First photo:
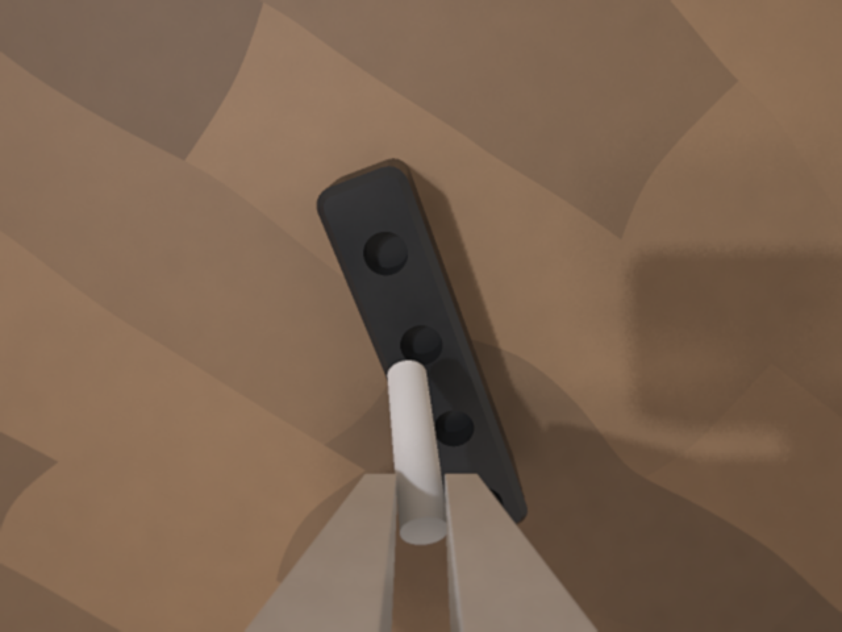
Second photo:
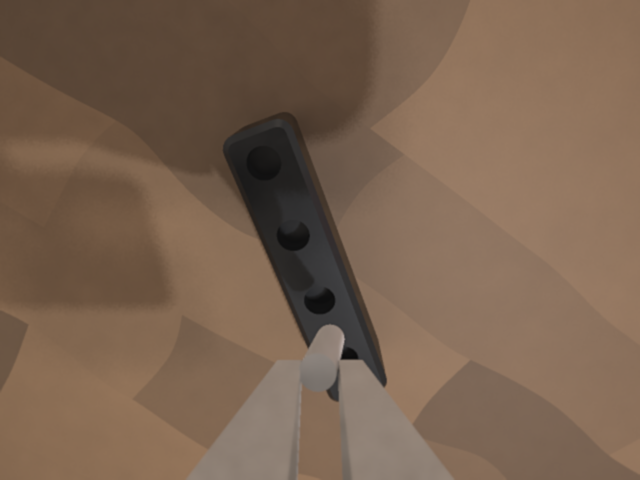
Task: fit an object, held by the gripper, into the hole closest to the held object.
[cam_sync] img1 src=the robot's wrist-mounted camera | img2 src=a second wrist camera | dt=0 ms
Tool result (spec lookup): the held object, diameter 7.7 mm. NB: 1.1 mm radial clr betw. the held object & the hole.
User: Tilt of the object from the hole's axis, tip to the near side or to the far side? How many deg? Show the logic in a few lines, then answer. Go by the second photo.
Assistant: If it were straight, the object would be seen about 32° from end-on
It's seen about 12° from end-on
Its rear end leans 32 - 12 = 20° to the near side, so its tip points to the far side
Answer: Far side, 20°
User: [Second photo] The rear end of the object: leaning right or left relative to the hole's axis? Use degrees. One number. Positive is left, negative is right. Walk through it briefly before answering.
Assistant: Tip at (330, 338)
30 mm back along its center line: (319, 366)
If it were straight, that would be at (333, 413)
The difference has a component of 12.6 px left
At about 4.69 px/mm, that's 12.6 / 4.69 = 2.7 mm
Its rear end leans asin(2.7 / 30) = 5° that way, so its tip points right
Answer: 5
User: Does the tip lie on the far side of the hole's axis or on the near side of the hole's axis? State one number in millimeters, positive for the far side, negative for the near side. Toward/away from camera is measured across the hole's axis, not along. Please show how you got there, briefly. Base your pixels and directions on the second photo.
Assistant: The second photo: tip at (330, 338), hole at (319, 300)
The first photo: tip at (406, 374), hole at (421, 345)
Let g be the gap along the axis, d the offset away from the second photo's camera, and s the offset to the right in the second photo
s ≈ 2.9 mm
In the second photo it looks 10.4 mm out along the axis: 0.46 g + 0.89 d - 0.02 s = 10.4
In the first photo it looks 5.9 mm out along the axis: 0.36 g - 0.93 d + 0.02 s = 5.9
Solving: g = 19.9 mm, d = 1.4 mm
Answer: 1.4
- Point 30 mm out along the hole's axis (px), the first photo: (421, 403)
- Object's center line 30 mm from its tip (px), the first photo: (421, 504)
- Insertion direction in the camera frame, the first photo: [0.00, -0.31, 0.95]
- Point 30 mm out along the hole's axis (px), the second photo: (319, 355)
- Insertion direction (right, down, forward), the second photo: [0.00, -0.34, 0.94]
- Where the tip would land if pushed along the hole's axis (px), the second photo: (328, 304)
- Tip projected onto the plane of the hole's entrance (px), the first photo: (408, 339)
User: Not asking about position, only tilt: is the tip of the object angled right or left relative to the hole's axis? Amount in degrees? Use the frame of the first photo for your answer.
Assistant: Left, 6°
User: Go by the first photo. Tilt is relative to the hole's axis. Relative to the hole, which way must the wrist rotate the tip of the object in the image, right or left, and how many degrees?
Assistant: Right, 6 degrees
